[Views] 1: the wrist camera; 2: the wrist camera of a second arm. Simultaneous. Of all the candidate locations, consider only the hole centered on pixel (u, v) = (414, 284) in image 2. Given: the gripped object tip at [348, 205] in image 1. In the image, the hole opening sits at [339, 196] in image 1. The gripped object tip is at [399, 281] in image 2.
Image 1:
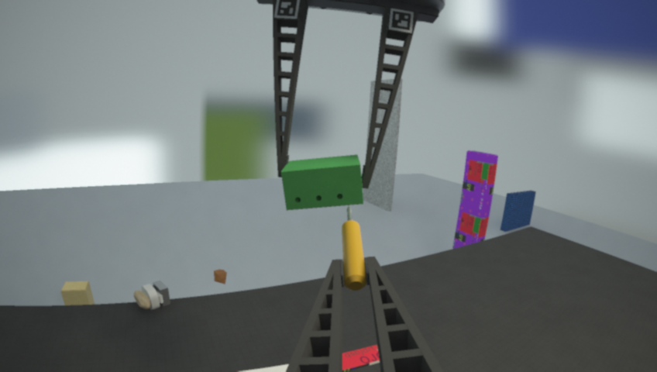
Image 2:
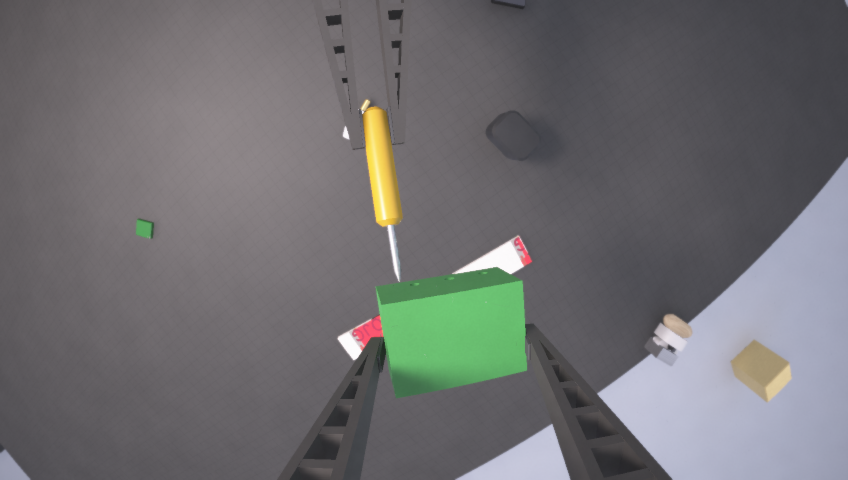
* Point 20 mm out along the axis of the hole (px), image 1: [339, 207]
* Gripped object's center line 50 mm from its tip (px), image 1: [353, 260]
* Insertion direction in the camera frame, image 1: [0.03, -0.27, 0.96]
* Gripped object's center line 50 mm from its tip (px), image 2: [379, 150]
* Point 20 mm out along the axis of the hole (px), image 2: [407, 228]
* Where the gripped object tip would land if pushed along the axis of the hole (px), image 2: [399, 282]
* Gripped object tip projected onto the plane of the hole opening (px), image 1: [348, 205]

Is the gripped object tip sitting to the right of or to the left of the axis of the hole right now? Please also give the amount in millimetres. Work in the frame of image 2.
Left, 5 mm

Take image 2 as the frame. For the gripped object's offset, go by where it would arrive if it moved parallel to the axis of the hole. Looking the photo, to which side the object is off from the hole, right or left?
Left

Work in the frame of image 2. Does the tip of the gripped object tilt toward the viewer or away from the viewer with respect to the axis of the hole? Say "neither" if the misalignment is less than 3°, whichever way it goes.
Toward

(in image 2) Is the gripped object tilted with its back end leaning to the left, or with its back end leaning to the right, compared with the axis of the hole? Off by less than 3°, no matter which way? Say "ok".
ok

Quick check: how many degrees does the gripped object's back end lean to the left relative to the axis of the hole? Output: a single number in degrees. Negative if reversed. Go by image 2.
2

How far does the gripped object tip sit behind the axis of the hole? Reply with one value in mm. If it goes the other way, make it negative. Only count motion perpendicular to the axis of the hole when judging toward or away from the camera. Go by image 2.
6

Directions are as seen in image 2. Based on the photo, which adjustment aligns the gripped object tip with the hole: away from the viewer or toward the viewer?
Toward

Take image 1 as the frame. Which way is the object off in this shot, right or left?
It's off to the right.

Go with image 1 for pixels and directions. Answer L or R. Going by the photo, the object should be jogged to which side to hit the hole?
L

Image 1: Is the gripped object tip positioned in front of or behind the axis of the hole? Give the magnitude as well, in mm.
Behind, 6 mm
